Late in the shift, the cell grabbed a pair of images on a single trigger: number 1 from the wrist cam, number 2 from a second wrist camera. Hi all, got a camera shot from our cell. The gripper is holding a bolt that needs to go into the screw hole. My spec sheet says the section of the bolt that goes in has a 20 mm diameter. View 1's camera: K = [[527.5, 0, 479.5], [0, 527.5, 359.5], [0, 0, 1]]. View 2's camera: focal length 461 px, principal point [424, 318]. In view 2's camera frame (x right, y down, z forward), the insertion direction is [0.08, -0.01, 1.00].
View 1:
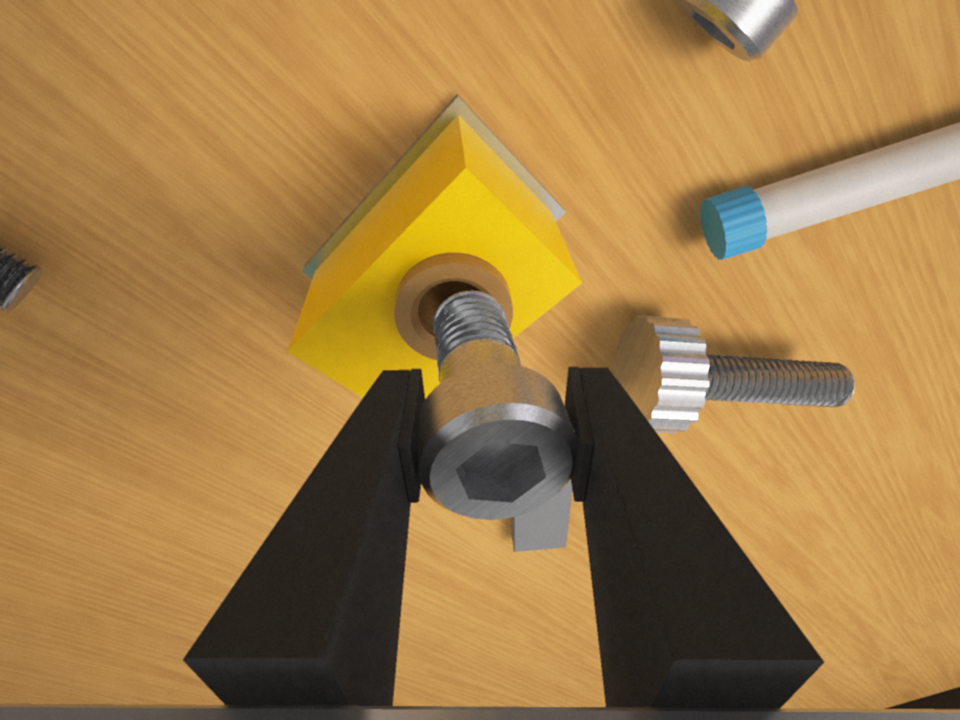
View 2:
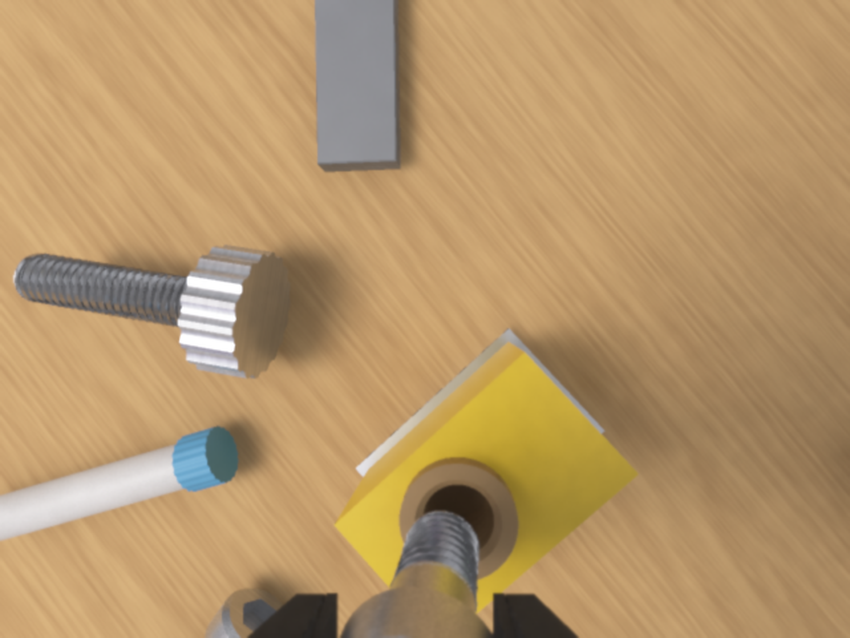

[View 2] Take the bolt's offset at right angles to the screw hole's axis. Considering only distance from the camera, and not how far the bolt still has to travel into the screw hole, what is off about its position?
It is too far from the camera
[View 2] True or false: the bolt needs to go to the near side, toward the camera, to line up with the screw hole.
True
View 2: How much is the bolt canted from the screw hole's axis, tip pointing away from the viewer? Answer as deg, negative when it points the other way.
-3
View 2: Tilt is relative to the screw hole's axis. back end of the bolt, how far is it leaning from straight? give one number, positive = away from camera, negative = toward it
+3°
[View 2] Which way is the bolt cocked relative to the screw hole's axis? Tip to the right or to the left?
right
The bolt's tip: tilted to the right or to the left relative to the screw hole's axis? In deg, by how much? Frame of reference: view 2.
right, 3°
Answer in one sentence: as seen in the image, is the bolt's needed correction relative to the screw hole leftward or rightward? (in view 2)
Its needed correction is rightward.
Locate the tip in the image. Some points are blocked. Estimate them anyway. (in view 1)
[469, 321]
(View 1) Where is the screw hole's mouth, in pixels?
[454, 316]
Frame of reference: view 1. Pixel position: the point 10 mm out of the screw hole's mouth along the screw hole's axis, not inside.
[455, 336]
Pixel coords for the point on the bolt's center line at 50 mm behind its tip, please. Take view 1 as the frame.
[497, 453]
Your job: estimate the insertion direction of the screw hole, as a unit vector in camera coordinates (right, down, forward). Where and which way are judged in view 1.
[-0.07, -0.62, 0.78]
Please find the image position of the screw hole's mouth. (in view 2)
[458, 523]
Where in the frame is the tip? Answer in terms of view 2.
[442, 544]
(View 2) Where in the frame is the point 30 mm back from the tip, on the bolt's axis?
[427, 624]
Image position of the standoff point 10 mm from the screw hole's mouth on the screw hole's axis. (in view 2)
[457, 540]
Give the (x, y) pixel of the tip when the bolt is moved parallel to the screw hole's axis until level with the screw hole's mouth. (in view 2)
[443, 532]
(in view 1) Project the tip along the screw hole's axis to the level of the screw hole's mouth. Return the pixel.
[467, 307]
